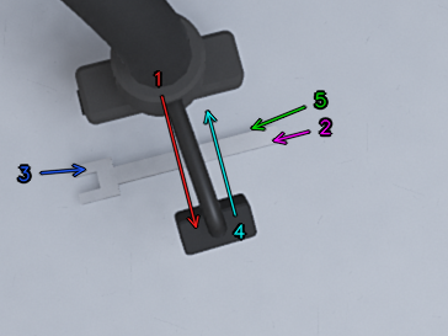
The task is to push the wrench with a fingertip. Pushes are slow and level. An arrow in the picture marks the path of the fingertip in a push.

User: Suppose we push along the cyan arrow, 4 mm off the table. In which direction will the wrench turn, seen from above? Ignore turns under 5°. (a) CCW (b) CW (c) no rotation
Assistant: a
